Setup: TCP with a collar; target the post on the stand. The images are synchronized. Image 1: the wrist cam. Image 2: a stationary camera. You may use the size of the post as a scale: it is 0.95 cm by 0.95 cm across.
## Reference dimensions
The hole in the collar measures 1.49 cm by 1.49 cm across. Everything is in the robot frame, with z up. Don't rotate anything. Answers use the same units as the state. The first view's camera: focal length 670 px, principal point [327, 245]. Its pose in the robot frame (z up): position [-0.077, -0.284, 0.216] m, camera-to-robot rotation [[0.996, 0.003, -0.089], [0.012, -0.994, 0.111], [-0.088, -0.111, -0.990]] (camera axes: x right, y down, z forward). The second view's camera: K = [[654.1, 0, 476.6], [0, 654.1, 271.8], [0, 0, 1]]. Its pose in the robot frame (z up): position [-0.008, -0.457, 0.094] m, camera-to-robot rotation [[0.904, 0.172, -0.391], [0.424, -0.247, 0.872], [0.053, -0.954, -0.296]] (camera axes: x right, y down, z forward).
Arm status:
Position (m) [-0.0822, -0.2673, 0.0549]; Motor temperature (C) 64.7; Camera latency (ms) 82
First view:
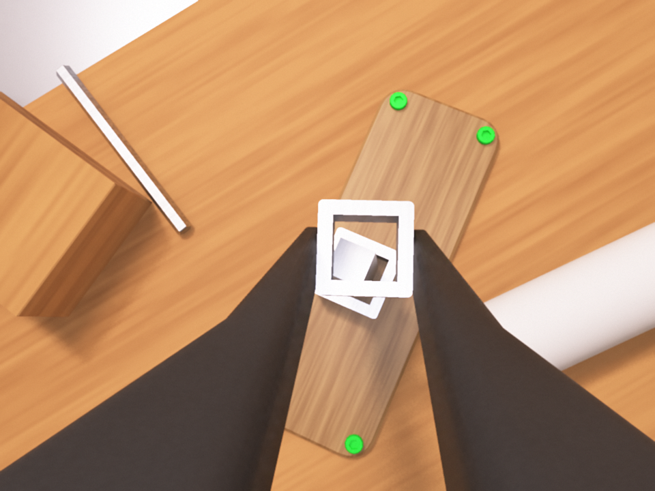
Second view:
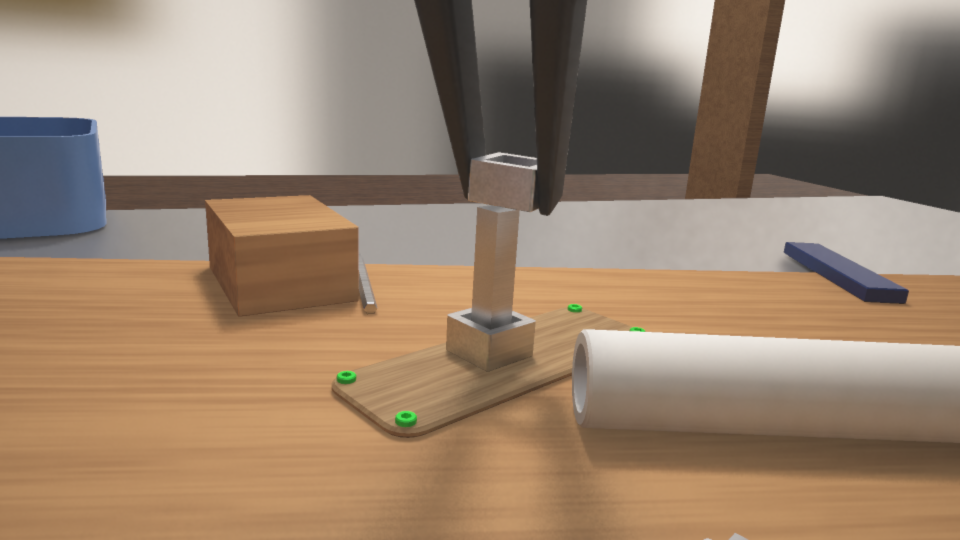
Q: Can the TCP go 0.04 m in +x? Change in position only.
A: [0.0400, 0.0000, 0.0000]
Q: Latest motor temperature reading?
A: 64.7 C
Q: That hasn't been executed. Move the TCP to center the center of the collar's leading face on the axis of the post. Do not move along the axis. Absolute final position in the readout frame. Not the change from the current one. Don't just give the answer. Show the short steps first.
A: Now at [-0.0822, -0.2673, 0.0549]
Move by [-0.0036, -0.0020, 0.0000]
x: -0.0822 - 0.0036 = -0.0858
y: -0.2673 - 0.0020 = -0.2693
z: 0.0549 + 0.0000 = 0.0549
Answer: [-0.0858, -0.2693, 0.0549]
